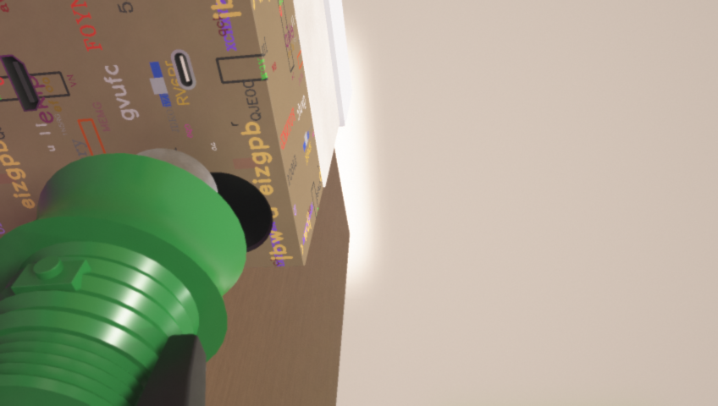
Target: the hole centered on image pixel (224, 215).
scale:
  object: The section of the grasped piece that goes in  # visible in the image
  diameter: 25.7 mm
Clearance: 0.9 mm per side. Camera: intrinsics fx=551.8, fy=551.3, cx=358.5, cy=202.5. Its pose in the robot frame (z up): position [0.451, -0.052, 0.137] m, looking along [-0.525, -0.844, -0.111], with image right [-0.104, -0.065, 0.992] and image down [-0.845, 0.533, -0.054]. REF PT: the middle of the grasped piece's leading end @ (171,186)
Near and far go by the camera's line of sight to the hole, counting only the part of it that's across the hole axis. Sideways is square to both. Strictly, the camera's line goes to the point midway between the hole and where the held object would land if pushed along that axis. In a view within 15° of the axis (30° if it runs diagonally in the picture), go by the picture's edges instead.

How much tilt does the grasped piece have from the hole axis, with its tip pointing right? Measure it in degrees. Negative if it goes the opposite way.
-5

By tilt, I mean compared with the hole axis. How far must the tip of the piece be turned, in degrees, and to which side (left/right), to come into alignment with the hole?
5 degrees, right

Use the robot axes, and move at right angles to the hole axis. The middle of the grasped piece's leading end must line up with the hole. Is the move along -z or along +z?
+z

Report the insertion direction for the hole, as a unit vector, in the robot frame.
[0.00, -1.00, 0.00]

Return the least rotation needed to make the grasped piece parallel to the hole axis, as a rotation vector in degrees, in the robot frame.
[-2, 0, -4]

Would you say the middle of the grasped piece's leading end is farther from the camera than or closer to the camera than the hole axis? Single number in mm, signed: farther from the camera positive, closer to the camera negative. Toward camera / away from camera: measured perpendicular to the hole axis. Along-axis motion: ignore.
-6.4

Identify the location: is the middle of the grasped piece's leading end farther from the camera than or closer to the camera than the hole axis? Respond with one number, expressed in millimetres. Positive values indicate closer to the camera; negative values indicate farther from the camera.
6.4

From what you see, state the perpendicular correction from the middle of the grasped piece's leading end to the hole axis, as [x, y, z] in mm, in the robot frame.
[-15.3, 0.0, 8.8]

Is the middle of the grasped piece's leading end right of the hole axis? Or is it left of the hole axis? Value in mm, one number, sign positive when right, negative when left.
-16.5

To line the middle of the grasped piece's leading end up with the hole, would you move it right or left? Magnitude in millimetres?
right, 16.5 mm

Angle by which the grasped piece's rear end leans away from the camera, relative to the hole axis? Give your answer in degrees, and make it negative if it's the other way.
2

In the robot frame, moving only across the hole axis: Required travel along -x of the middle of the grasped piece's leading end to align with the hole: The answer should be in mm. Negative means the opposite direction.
15.3
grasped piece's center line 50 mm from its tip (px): (98,329)
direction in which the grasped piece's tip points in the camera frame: [0.02, -0.59, 0.81]
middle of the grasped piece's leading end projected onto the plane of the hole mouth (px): (181,171)
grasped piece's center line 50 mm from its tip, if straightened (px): (81,316)
